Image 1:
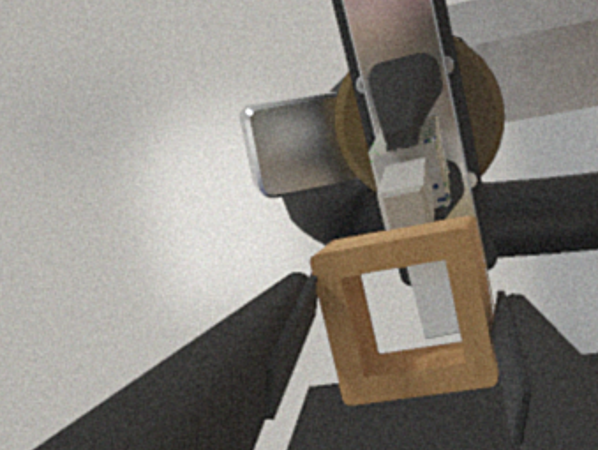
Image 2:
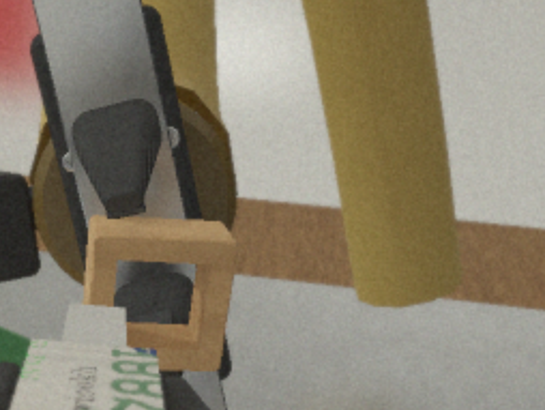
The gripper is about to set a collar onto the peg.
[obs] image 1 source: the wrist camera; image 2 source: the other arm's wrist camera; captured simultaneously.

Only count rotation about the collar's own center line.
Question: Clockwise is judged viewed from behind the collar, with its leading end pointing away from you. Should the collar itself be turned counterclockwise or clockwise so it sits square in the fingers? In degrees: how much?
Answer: clockwise, 18 deg

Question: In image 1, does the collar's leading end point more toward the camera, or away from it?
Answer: away

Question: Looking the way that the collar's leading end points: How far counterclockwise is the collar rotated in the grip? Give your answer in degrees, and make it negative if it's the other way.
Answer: 18

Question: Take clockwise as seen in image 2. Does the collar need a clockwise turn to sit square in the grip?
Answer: no
